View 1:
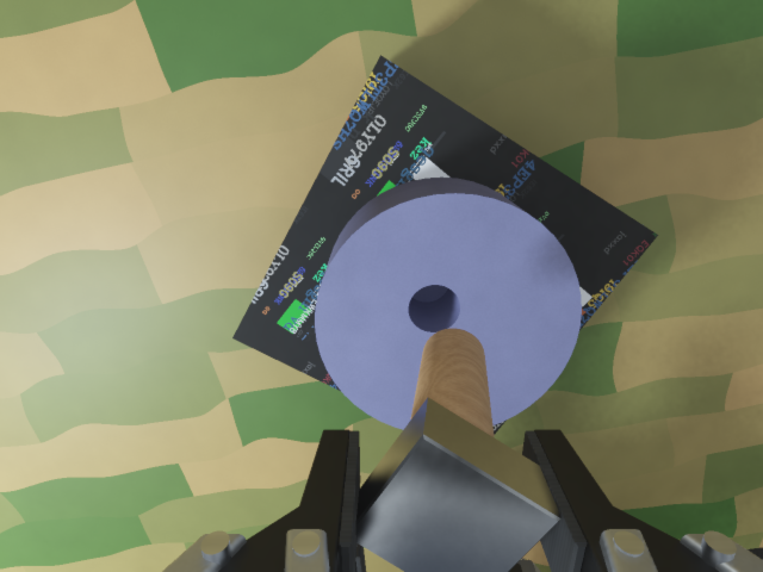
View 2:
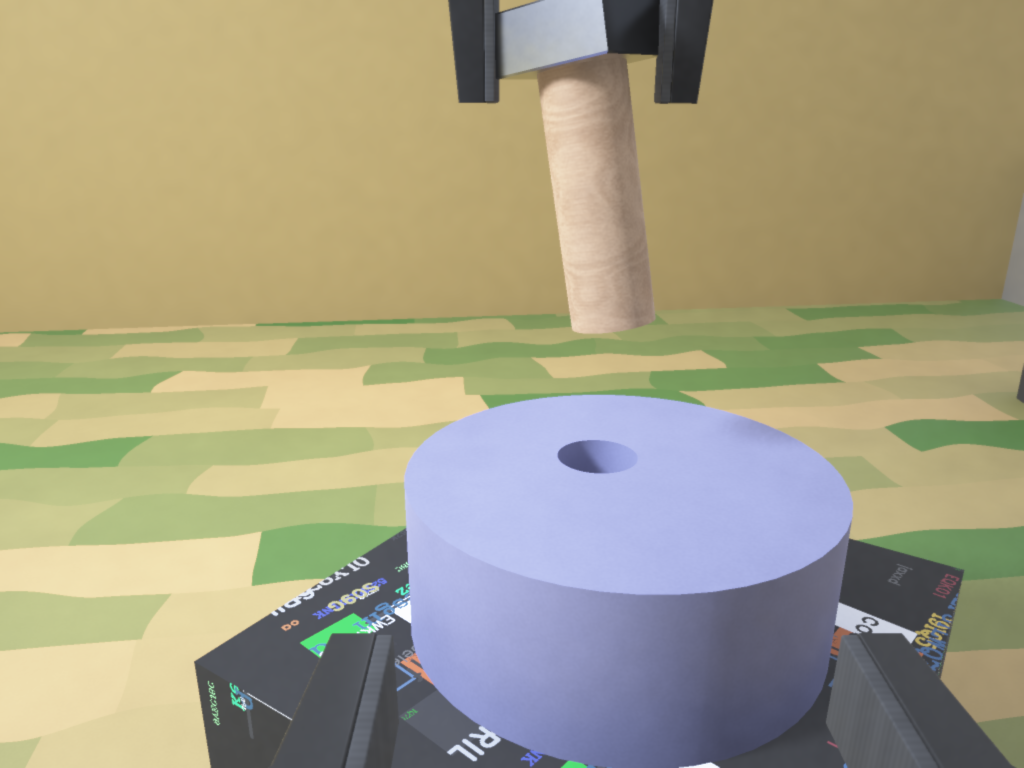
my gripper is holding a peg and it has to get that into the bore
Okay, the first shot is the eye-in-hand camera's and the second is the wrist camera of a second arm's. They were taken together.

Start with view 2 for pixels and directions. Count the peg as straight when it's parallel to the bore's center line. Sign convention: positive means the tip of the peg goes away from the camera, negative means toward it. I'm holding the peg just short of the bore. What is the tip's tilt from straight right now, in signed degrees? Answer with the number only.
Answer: -3

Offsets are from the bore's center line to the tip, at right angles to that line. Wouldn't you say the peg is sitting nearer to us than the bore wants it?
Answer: Yes

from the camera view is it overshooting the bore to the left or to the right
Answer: to the right

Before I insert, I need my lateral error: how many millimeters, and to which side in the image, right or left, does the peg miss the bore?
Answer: 2.8 mm, right

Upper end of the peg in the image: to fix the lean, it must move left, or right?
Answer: right

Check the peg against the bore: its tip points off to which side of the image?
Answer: Right
